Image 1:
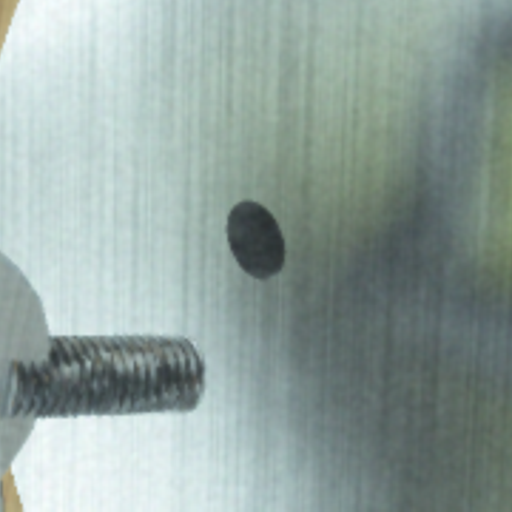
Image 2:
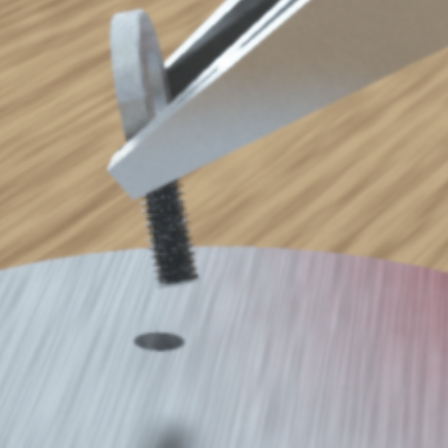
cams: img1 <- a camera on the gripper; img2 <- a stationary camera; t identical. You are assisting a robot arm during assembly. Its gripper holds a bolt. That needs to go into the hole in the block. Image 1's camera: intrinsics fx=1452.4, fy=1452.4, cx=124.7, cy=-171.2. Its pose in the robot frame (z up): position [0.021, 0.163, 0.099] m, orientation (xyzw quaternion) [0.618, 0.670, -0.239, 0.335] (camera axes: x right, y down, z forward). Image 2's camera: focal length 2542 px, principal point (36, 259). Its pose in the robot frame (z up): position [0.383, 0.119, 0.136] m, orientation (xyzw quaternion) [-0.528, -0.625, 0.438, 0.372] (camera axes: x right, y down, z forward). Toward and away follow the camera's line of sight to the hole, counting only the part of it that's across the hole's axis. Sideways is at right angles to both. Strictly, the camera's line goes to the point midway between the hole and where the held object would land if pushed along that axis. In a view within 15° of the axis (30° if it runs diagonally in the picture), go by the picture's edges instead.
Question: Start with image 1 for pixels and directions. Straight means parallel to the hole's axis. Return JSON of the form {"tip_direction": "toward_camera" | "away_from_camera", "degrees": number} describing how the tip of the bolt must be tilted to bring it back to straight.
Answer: {"tip_direction": "away_from_camera", "degrees": 2.5}
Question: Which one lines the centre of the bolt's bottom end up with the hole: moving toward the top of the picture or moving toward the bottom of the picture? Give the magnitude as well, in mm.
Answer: up, 7 mm
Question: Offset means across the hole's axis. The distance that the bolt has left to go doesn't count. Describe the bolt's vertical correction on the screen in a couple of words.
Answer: Move it up
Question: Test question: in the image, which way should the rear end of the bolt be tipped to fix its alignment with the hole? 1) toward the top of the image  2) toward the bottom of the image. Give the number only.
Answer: 2
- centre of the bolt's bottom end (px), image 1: (187, 373)
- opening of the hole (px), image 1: (255, 240)
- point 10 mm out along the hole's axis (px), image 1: (169, 275)
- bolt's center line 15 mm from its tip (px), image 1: (18, 377)
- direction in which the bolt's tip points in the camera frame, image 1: [0.85, 0.17, 0.50]
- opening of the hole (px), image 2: (159, 341)
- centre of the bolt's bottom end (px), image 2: (177, 283)
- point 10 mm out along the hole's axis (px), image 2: (160, 270)
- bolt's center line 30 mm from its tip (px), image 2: (136, 50)
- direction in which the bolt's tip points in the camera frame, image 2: [0.18, 0.98, 0.07]
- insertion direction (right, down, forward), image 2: [0.00, 0.94, 0.34]
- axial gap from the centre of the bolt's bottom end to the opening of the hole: 11 mm
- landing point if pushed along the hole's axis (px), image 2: (176, 362)
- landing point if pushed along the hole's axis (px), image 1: (279, 329)
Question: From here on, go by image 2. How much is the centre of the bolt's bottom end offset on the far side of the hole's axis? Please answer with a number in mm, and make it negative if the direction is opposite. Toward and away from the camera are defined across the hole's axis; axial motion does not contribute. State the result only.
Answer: -7
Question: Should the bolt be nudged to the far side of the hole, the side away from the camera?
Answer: Yes
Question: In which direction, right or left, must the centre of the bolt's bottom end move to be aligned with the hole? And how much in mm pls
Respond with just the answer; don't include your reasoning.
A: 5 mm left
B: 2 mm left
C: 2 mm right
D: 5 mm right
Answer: B
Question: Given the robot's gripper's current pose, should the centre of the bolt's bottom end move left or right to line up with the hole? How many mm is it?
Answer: left, 2 mm
